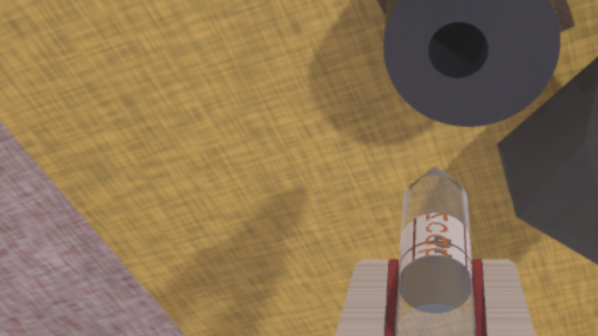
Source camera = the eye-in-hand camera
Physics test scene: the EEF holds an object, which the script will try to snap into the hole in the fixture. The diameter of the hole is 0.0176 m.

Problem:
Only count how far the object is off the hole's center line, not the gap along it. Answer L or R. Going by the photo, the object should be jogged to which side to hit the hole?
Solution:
R
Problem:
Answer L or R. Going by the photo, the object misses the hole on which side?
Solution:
L
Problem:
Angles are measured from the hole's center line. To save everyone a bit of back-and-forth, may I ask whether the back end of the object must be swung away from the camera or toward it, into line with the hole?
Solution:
Away
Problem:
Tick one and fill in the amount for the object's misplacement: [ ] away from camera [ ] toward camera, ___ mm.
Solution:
Away from camera, 15.6 mm
